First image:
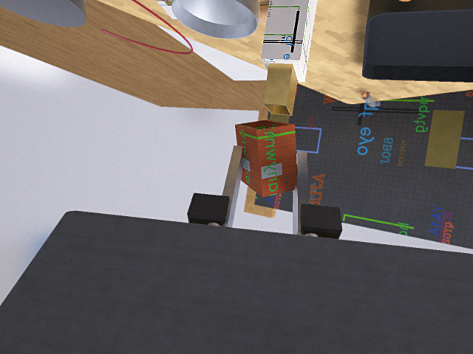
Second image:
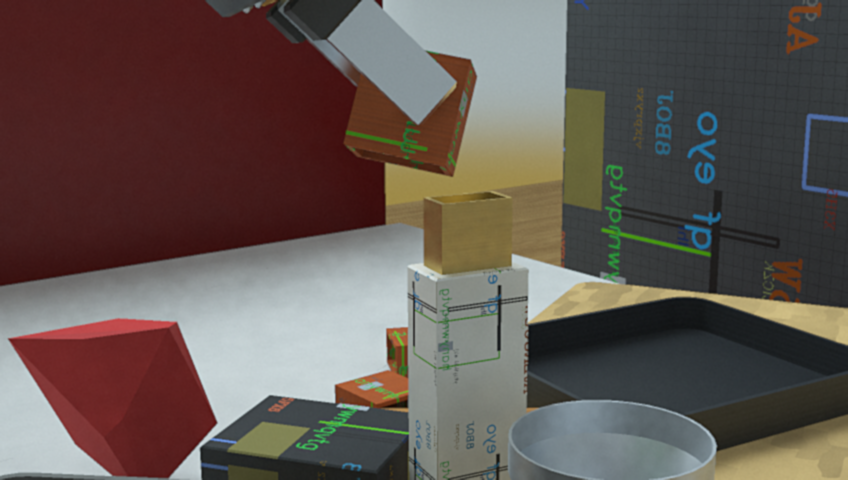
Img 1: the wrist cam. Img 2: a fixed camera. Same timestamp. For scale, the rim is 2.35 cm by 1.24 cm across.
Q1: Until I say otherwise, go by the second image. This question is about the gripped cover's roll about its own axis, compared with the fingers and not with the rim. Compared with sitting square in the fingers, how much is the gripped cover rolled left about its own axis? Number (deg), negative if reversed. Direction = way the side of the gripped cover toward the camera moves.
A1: 25.9

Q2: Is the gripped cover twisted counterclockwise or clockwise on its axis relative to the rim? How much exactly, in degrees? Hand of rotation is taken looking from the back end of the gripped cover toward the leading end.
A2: 36.4° clockwise

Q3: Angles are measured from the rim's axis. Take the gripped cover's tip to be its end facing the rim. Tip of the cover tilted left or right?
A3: Left

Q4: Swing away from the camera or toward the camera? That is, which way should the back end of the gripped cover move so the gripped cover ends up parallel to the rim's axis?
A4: toward

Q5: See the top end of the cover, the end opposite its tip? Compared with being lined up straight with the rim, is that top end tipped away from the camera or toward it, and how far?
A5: Away from the camera, 17.7 degrees.

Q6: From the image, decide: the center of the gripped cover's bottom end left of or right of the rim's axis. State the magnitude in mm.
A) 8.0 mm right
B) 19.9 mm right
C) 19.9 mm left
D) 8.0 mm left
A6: C

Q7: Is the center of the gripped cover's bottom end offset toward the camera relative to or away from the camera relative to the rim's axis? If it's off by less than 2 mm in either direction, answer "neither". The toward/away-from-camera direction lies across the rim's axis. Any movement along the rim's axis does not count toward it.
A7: toward

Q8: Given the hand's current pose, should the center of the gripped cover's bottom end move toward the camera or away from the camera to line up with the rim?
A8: away
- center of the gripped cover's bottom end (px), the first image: [262, 124]
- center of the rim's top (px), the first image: [278, 109]
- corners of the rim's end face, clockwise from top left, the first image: [262, 103], [286, 105], [292, 115], [271, 113]
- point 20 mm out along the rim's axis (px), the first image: [272, 145]
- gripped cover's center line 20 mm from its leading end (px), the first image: [265, 164]
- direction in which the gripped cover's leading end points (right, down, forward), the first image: [-0.11, -0.95, -0.29]
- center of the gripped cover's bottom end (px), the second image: [399, 161]
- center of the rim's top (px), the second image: [467, 197]
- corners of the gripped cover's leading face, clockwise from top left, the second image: [343, 144], [445, 166], [453, 177], [356, 156]
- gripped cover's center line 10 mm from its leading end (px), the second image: [407, 127]
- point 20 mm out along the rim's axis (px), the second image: [468, 130]
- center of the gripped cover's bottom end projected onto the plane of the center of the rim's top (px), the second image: [399, 205]
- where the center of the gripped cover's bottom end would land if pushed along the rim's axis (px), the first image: [266, 97]

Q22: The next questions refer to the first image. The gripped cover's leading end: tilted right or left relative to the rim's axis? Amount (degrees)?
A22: 13.4° left

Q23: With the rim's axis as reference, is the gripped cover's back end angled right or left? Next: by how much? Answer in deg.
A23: 13.4° right

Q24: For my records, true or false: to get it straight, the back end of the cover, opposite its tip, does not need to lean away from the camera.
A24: True

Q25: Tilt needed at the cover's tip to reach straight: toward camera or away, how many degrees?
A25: Away, 17.9°

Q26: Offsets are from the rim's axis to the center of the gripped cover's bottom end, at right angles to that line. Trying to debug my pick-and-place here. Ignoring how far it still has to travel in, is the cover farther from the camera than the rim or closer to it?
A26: Closer
